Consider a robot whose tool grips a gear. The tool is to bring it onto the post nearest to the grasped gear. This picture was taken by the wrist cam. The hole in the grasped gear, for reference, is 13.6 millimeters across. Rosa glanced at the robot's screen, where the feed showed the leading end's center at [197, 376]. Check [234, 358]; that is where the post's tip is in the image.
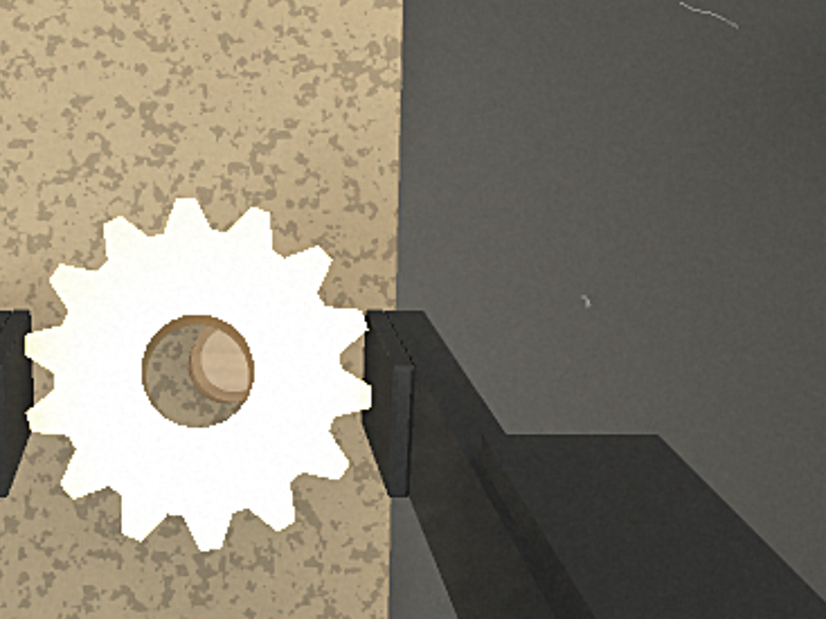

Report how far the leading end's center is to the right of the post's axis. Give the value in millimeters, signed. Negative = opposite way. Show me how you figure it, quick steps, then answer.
Leading end at [197, 376], post at [234, 358]
Gap along the axis ≈ 19.8 mm
Pushed straight on, it lands at [192, 381]
Its miss has a component of 41.3 px to the left
Scale that way ≈ 6.71 px/mm
Offset = 41.3 / 6.71 = 6.2 mm
=> -6.2

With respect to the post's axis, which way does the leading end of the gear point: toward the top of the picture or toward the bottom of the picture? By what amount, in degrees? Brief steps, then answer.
Leading end at [197, 376]
10 mm back along its center line: [197, 373]
If it were straight, that would be at [200, 373]
The difference has a component of 0.0 px toward the top of the picture
At about 8.12 px/mm, that's 0.0 / 8.12 = 0.0 mm
Its rear end leans asin(0.0 / 10) = 0° that way
=> 0°

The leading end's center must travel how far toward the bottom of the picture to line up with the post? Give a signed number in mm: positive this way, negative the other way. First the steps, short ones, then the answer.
Leading end at [197, 376], post at [234, 358]
Gap along the axis ≈ 19.8 mm
Pushed straight on, it lands at [192, 381]
Its miss has a component of 23.0 px toward the bottom of the picture
Scale that way ≈ 6.73 px/mm
Offset = 23.0 / 6.73 = 3.4 mm
=> -3.4

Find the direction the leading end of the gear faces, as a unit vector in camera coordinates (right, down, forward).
[0.00, 0.13, 0.99]

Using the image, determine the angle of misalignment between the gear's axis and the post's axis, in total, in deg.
2
